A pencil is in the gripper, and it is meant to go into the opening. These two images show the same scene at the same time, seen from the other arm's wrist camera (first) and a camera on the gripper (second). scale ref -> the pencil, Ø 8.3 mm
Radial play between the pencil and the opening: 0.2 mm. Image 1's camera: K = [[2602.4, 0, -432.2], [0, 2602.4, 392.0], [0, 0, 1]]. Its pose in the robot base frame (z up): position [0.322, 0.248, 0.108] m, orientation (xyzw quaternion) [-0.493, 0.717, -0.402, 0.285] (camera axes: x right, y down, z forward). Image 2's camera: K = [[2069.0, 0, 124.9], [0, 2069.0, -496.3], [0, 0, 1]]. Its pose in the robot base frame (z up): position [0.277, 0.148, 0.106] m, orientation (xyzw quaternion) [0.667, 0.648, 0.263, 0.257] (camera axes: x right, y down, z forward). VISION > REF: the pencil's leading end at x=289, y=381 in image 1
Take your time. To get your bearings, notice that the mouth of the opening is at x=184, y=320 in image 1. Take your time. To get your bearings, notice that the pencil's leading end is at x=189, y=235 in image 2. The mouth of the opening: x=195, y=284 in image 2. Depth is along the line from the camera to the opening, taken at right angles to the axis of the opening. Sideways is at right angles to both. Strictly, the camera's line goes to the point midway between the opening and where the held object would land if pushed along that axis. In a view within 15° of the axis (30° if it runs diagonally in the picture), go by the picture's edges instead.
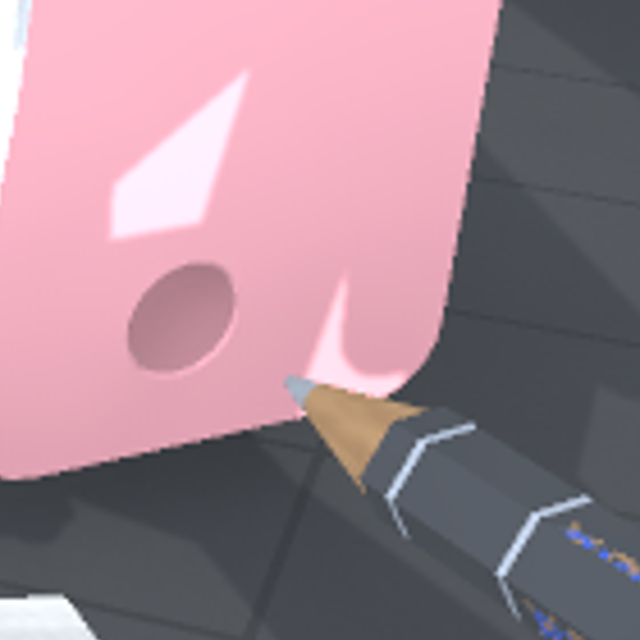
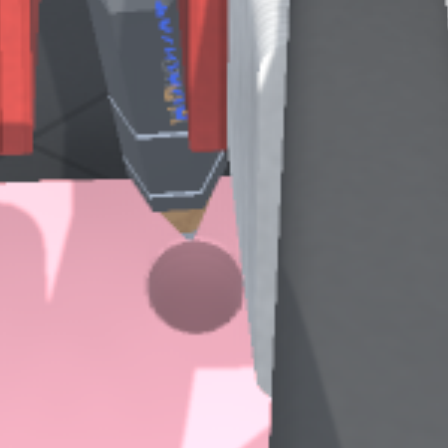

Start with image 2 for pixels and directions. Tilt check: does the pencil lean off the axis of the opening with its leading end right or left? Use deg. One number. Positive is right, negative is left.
5
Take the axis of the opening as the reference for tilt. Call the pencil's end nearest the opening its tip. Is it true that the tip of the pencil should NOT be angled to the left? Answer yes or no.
no
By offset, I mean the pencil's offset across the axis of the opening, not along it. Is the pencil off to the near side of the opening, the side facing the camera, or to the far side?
near
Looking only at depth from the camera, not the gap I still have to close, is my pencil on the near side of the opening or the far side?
It's on the near side.
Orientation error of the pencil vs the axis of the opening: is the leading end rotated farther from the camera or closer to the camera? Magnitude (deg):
2° farther
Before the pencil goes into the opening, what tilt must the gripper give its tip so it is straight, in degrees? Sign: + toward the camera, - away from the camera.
+2°
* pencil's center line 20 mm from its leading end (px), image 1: x=501, y=522
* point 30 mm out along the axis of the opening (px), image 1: x=445, y=541
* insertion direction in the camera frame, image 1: [-0.35, -0.48, 0.81]
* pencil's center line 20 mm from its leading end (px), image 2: x=167, y=120
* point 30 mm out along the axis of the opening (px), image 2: x=195, y=110
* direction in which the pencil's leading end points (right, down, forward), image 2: [0.11, 0.71, 0.70]
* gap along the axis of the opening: 11.9 mm
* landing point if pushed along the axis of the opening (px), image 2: x=189, y=299
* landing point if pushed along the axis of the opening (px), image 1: x=193, y=301
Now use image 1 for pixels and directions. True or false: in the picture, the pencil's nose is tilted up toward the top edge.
False
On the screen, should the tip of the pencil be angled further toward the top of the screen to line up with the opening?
Yes
